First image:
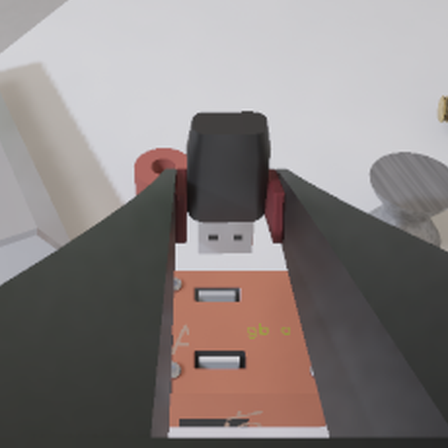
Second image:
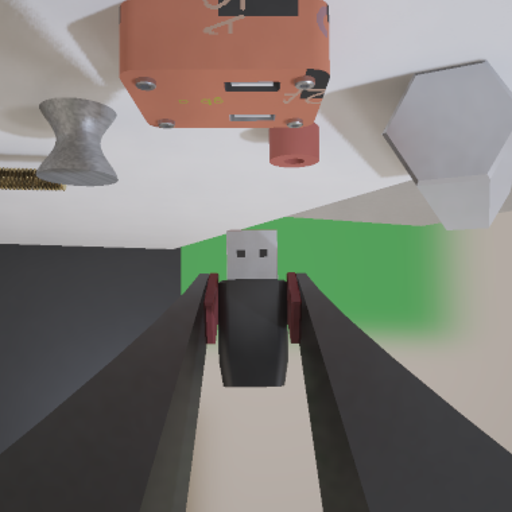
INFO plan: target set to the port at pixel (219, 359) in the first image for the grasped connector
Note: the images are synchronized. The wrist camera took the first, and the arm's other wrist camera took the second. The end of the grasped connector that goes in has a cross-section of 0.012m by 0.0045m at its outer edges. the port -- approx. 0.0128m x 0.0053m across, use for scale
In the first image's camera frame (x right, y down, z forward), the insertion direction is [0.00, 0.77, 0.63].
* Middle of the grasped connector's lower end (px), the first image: (224, 246)
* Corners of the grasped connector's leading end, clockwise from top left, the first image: (197, 238), (250, 238), (252, 254), (197, 254)
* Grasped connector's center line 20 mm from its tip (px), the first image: (227, 183)
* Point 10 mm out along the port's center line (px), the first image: (221, 335)
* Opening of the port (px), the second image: (252, 86)
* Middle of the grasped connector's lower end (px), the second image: (251, 231)
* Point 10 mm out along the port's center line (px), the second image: (252, 129)
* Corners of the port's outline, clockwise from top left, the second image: (223, 82), (280, 81), (279, 91), (225, 91)
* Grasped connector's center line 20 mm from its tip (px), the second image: (252, 314)
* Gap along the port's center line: 32.3 mm
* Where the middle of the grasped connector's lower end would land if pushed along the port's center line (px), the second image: (250, 99)
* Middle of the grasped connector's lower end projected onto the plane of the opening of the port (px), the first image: (220, 333)
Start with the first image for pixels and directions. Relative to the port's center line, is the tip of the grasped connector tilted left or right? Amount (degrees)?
0.2° right
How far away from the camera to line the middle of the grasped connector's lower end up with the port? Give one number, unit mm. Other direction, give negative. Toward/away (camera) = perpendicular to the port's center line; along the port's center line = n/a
-7.5
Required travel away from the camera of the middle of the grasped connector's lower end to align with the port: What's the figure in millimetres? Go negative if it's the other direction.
-7.5
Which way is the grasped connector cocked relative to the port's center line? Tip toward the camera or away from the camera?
Away
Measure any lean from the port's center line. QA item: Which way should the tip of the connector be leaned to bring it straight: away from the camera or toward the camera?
The tip should be leaned 3.4° toward the camera.
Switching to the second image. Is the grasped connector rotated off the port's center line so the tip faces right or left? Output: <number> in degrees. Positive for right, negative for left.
-0.4
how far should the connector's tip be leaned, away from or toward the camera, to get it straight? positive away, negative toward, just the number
-3.3°
